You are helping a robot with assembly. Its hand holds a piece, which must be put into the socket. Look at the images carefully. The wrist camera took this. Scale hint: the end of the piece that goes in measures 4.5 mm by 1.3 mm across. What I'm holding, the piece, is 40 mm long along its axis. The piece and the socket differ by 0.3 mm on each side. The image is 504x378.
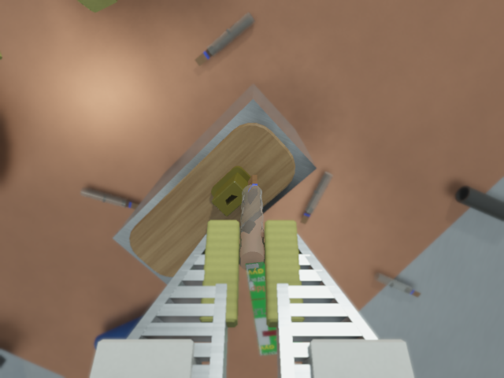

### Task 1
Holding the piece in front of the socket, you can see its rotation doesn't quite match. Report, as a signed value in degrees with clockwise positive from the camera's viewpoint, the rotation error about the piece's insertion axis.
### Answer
-15 degrees
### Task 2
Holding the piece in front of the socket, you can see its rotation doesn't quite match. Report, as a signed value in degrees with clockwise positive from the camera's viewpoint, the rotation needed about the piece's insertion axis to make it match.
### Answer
+15 degrees
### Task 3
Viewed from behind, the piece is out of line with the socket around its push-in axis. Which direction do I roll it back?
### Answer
Clockwise
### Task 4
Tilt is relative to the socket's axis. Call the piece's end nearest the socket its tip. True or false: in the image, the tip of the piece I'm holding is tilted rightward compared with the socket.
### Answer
False
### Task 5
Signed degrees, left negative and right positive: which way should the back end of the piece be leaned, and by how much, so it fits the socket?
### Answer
-6°
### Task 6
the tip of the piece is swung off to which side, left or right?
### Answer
left
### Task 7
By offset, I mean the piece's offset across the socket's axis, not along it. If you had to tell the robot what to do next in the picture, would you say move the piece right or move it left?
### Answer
I'd say move it left.
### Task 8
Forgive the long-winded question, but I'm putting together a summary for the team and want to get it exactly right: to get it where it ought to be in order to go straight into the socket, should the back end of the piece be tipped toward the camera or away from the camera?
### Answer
Toward
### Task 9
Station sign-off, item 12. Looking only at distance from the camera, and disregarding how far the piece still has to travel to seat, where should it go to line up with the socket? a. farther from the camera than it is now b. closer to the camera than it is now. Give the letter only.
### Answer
a
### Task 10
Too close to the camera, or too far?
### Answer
Too close.
